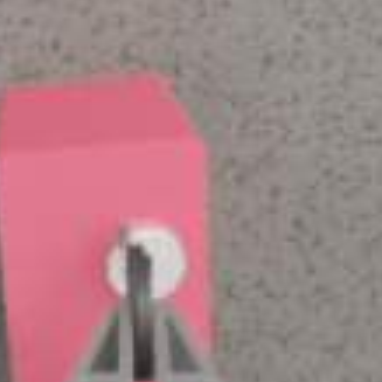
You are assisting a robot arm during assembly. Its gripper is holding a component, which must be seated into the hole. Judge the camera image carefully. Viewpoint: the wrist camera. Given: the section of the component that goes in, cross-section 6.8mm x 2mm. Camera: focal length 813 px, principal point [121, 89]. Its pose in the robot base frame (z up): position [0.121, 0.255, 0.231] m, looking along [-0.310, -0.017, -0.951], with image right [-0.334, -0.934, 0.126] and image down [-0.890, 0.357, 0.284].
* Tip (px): [121, 221]
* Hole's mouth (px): [146, 267]
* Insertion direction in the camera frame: [-0.13, -0.28, 0.95]
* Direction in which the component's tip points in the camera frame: [-0.08, -0.29, 0.95]
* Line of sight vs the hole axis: 30.3°
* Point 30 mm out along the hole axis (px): [170, 341]
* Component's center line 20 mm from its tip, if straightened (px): [134, 264]
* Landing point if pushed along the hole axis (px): [121, 221]
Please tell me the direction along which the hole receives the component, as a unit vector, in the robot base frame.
[0.00, 0.00, -1.00]
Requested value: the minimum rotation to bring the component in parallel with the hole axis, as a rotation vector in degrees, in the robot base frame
[2, -1, 0]
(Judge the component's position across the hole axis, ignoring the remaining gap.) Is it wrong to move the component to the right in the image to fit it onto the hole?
No
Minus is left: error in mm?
-2.5 mm
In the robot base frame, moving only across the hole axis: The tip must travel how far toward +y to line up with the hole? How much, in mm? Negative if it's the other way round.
-1.5
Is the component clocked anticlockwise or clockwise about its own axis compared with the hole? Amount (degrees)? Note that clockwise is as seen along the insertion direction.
Can't tell exactly from this view: somewhere between 28.0° clockwise and 4.0° anticlockwise. A closer look or another angle would help.
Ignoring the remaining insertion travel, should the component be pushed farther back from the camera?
Yes.
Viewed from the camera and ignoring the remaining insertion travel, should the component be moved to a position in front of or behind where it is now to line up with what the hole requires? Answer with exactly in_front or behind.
behind
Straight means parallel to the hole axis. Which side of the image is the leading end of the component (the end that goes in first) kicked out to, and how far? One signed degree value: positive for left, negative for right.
-2.5°
